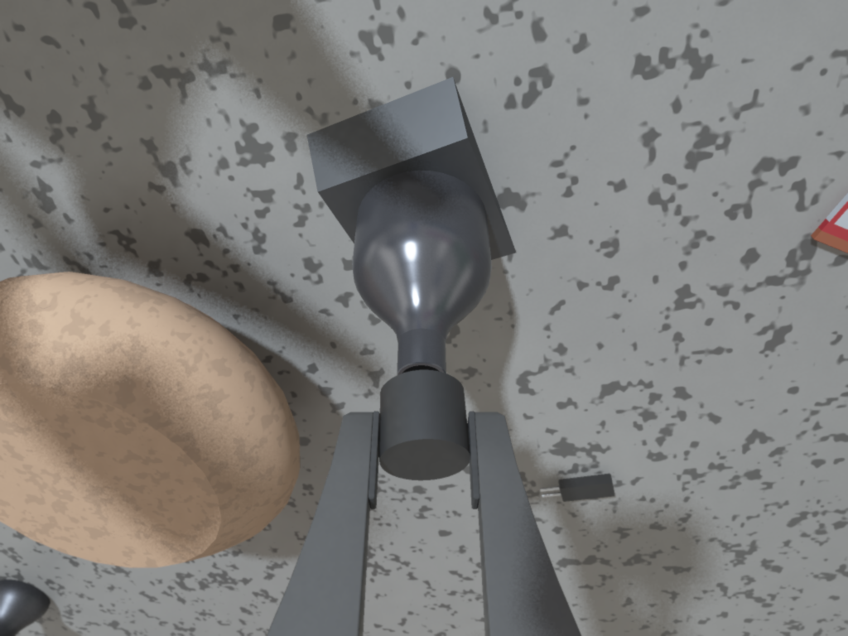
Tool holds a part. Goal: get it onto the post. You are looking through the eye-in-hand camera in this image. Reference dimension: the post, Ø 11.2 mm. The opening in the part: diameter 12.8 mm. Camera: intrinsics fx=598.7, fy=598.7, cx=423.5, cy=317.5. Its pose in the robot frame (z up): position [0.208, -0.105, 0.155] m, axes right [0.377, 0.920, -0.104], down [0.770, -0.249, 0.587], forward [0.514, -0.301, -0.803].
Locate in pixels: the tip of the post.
(421, 376)
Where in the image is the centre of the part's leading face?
(422, 393)
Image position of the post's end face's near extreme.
(421, 362)
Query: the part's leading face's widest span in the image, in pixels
84
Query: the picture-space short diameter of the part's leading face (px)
45
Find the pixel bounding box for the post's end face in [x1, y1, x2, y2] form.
[396, 362, 446, 390]
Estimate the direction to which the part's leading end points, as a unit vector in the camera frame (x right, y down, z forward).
[-0.04, -0.77, 0.64]
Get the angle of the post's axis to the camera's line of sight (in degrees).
56
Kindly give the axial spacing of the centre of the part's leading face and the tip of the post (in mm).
7.7
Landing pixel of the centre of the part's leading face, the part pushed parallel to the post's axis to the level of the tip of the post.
(422, 362)
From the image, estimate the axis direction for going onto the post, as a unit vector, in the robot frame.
[-0.27, 0.00, -0.96]
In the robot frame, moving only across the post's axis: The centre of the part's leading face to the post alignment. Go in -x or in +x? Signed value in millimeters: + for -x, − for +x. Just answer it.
-4.8
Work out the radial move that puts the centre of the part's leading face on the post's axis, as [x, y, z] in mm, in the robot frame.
[4.8, -2.3, -1.3]
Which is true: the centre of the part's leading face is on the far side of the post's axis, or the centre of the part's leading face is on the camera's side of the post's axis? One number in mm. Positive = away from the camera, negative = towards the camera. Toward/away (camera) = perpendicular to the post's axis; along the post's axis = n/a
-5.4
